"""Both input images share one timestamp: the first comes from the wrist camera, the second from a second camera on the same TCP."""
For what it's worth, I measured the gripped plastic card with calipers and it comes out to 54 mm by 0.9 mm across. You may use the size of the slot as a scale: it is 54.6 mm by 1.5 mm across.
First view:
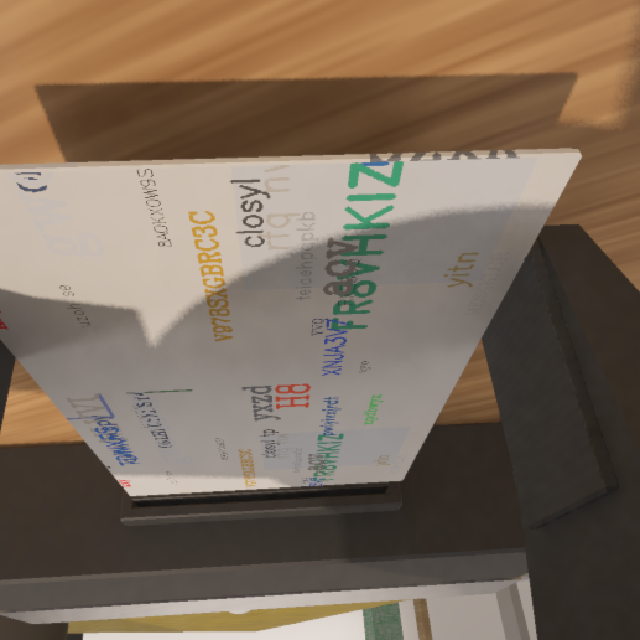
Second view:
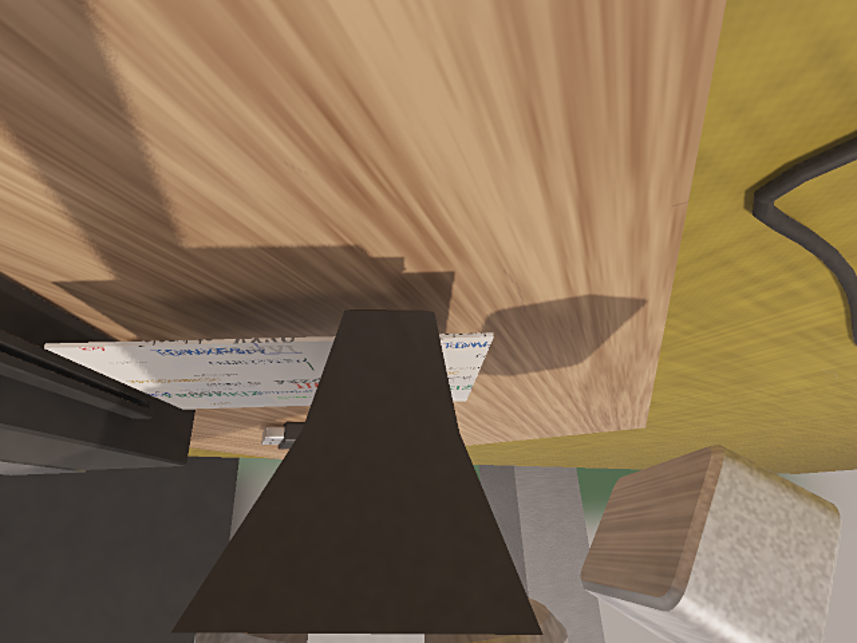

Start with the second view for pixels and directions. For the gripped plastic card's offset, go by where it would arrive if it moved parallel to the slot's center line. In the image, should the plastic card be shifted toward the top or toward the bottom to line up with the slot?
Toward the top
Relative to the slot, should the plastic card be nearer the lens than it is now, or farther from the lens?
Nearer
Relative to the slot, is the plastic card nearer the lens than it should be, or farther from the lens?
Farther
